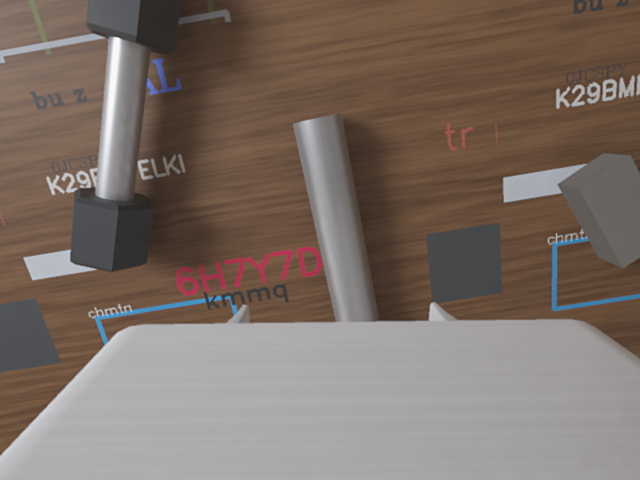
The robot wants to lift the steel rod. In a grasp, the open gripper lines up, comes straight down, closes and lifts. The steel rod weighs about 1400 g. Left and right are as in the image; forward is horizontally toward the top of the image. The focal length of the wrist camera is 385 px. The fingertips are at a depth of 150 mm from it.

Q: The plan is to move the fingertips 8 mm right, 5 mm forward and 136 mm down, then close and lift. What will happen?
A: It slips out of the fingers as they lift.
